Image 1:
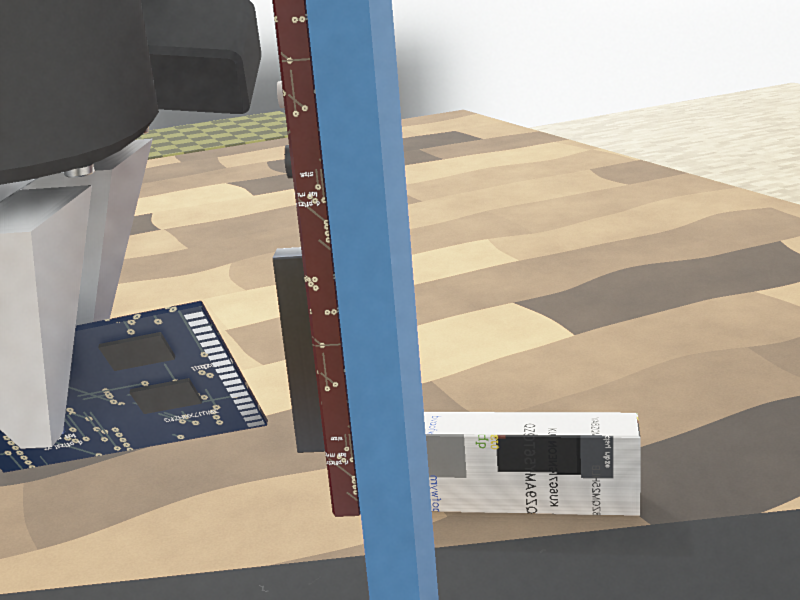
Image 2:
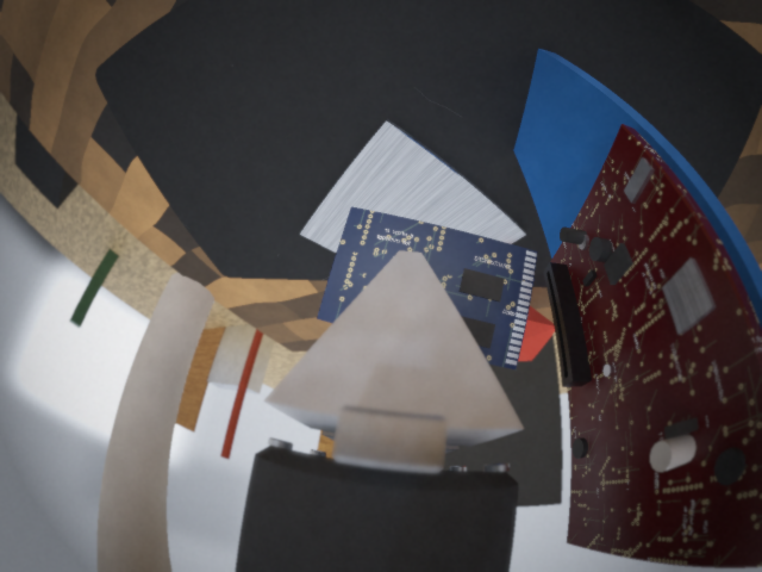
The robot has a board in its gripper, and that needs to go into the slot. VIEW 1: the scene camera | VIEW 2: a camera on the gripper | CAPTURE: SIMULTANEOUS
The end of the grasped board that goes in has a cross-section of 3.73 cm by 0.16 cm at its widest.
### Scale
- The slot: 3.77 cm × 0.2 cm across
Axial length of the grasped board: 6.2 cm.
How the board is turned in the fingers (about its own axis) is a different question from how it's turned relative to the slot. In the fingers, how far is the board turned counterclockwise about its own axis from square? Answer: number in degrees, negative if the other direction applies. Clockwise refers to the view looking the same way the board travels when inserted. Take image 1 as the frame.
-24.2

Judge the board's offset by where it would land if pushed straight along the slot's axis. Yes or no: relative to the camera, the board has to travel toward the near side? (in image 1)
Yes

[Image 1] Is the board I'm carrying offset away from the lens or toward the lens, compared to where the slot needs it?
It's offset away from the lens.

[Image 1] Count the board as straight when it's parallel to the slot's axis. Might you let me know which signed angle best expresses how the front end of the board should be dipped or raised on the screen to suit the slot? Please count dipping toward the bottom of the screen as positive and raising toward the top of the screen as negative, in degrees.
+7.3°

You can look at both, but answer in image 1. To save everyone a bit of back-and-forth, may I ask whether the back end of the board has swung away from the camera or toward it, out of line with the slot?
Away

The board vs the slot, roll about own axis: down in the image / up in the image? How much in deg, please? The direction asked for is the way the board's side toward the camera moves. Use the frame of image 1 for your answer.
Down, 24.3°

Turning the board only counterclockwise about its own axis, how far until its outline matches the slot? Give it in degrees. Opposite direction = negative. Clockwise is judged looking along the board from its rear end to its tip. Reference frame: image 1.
24.3
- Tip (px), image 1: (236, 366)
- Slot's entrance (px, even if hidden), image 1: (287, 353)
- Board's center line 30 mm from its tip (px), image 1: (98, 392)
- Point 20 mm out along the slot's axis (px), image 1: (188, 358)
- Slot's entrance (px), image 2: (558, 319)
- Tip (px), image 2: (528, 309)
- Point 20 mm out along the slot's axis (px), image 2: (500, 315)
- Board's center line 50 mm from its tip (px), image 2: (370, 269)
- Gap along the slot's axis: 11 mm
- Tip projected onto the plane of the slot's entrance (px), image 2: (557, 311)
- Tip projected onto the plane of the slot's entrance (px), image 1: (289, 363)
